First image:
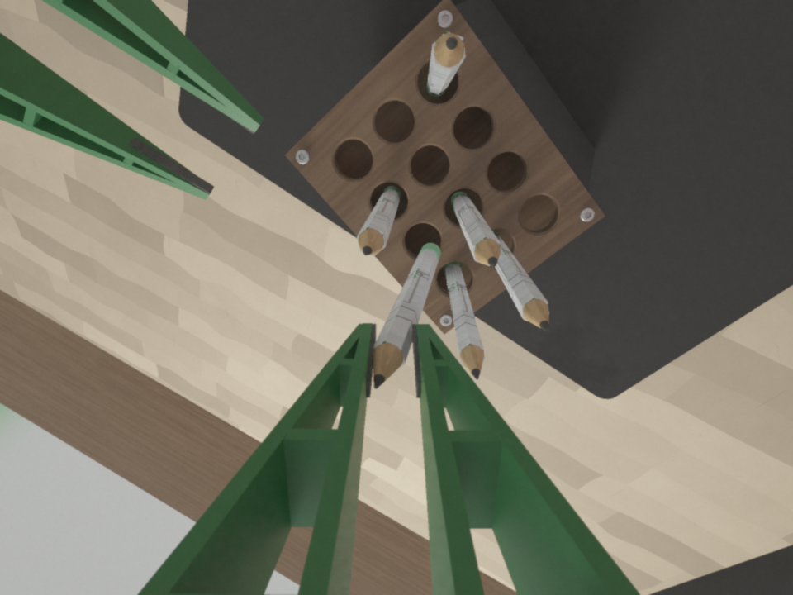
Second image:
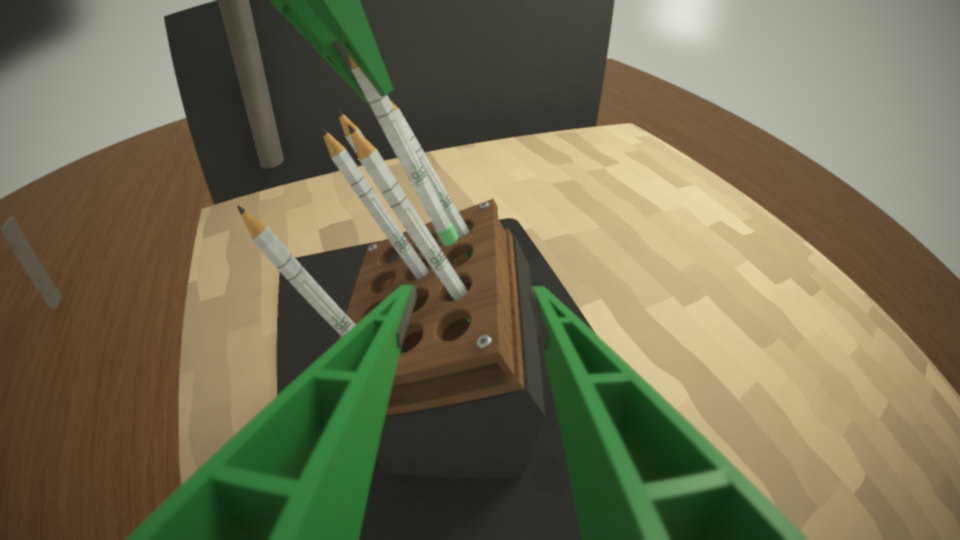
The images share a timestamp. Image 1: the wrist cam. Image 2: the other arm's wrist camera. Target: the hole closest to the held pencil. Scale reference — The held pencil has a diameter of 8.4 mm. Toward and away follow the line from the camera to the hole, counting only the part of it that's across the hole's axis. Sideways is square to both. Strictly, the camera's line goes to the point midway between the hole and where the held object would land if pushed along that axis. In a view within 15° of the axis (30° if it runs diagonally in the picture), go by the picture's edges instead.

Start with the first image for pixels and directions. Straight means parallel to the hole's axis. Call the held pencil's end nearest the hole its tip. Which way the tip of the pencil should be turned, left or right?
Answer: It should be turned to the left.
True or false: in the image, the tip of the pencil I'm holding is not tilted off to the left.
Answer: True
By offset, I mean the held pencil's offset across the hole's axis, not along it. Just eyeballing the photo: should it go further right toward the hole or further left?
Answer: It should go further left.
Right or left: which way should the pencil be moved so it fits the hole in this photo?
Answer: left
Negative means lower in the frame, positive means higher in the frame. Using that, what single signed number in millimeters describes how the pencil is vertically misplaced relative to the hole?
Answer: -3 mm
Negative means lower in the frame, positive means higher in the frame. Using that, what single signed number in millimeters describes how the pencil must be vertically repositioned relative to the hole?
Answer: +3 mm
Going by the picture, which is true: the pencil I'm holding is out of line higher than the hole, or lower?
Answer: lower
